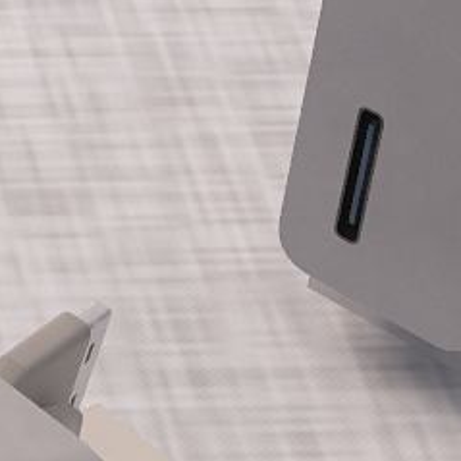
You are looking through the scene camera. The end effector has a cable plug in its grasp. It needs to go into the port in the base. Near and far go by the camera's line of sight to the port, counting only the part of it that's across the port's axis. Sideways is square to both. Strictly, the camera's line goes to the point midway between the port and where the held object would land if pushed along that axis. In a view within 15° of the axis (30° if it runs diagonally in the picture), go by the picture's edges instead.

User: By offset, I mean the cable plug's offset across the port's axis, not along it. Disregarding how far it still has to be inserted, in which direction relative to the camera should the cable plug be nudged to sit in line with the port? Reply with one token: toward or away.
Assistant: toward
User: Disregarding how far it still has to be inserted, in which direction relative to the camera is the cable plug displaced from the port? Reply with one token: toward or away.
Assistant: away
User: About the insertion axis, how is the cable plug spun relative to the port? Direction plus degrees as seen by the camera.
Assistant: CW 7°
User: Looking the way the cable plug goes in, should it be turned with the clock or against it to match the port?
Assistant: Against it
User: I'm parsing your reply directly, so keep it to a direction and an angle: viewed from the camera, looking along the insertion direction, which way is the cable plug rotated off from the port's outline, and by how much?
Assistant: clockwise 7°
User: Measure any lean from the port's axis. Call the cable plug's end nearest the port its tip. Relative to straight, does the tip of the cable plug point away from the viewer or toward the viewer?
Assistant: away
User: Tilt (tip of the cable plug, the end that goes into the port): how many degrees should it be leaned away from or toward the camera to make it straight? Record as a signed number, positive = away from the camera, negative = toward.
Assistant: -4°
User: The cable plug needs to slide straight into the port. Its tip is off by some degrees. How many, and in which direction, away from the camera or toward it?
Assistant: 4 degrees, away from the camera.
